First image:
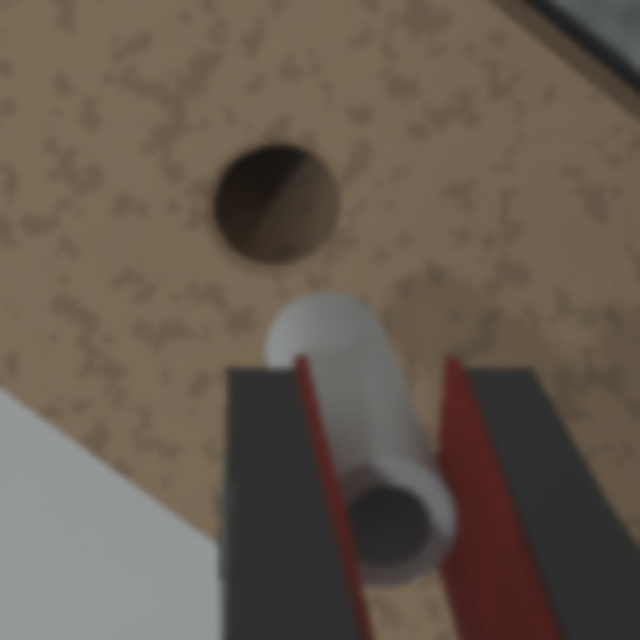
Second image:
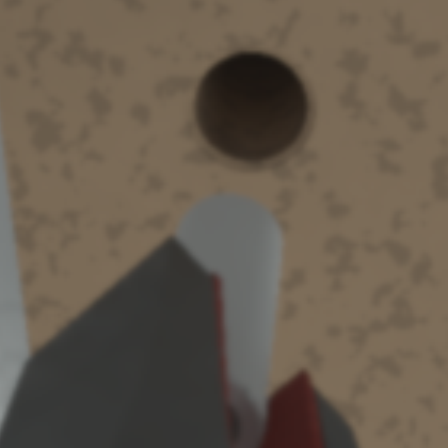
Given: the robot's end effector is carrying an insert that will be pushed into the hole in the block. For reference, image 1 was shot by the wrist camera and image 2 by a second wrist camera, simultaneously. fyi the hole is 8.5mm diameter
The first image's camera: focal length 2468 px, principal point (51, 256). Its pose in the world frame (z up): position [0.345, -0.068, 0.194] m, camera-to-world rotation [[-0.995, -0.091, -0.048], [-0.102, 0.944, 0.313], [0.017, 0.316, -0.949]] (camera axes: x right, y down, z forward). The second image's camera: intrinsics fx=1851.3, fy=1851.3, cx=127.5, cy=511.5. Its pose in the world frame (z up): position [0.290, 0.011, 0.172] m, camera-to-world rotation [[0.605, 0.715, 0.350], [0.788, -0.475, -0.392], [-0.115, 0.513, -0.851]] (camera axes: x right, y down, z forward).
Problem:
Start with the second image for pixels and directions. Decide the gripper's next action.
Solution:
It's lined up and straight, so push it straight in.
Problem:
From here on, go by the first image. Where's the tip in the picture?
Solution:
(326, 348)
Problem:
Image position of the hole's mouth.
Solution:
(278, 207)
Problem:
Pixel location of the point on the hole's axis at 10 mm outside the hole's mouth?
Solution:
(295, 255)
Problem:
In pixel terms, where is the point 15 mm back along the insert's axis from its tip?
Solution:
(361, 452)
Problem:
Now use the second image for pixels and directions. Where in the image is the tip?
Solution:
(228, 244)
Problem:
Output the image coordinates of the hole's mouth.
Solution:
(250, 110)
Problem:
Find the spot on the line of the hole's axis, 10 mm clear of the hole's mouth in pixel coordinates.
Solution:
(241, 157)
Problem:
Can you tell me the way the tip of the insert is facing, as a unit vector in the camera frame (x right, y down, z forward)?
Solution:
[0.11, -0.52, 0.85]
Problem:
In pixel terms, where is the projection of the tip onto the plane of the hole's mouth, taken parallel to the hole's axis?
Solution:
(252, 108)
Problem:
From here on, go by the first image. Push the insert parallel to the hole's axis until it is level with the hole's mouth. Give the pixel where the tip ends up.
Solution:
(278, 210)
